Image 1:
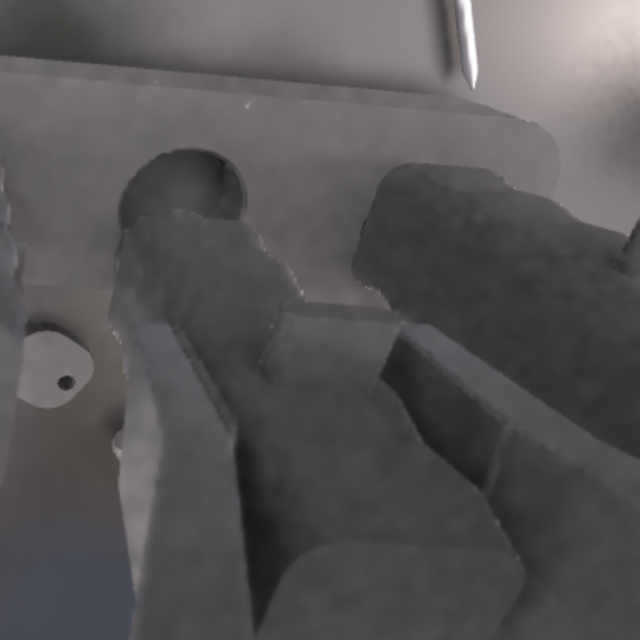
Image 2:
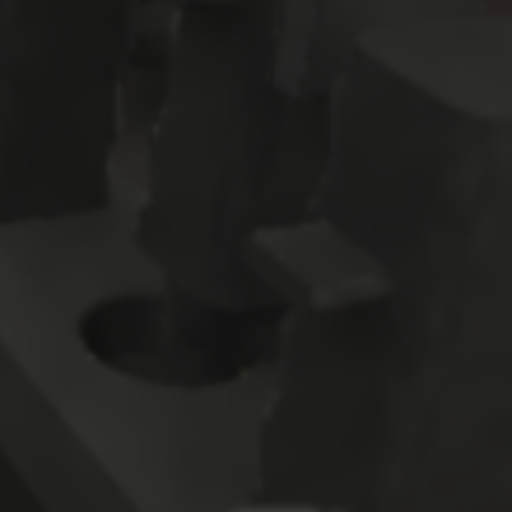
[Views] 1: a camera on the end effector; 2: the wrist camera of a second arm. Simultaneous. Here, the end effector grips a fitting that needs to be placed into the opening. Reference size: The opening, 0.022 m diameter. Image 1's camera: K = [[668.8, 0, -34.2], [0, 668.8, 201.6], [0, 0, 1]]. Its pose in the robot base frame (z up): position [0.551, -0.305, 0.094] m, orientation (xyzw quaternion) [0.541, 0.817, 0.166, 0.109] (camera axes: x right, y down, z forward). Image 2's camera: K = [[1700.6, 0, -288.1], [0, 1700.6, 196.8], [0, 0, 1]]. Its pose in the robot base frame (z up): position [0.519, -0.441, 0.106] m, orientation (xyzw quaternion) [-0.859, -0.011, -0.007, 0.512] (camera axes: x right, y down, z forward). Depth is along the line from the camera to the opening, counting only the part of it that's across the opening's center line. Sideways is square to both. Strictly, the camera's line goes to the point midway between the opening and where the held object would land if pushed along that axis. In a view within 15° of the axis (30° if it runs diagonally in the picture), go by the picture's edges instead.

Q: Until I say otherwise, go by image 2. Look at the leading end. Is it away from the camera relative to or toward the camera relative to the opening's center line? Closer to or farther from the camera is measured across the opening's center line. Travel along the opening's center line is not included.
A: Away

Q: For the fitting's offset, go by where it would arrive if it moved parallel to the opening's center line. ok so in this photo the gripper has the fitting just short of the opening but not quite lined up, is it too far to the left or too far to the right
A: too far to the right

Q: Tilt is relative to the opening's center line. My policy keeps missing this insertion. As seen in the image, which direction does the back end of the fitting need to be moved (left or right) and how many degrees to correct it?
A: Left, 2 degrees

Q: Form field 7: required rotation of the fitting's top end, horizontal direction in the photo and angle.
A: Left, 2°

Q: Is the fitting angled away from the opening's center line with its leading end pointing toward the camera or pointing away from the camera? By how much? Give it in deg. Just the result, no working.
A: 1 degree toward

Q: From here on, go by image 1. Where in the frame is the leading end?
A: (166, 254)

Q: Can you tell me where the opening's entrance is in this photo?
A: (182, 209)

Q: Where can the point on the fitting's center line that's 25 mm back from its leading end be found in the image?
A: (211, 337)

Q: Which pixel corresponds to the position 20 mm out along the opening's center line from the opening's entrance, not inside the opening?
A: (221, 261)

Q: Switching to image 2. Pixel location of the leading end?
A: (230, 323)

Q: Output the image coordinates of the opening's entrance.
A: (165, 337)

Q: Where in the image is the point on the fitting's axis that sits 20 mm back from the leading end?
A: (261, 189)

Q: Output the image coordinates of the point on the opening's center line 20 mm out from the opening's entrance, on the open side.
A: (189, 204)

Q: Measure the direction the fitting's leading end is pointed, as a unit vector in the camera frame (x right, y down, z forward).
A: [-0.06, 0.88, 0.46]

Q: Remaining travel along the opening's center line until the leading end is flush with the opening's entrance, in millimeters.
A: 2 mm

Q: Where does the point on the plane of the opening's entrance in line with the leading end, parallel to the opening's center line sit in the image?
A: (227, 335)

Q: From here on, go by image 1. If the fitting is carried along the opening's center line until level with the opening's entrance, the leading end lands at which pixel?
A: (163, 249)
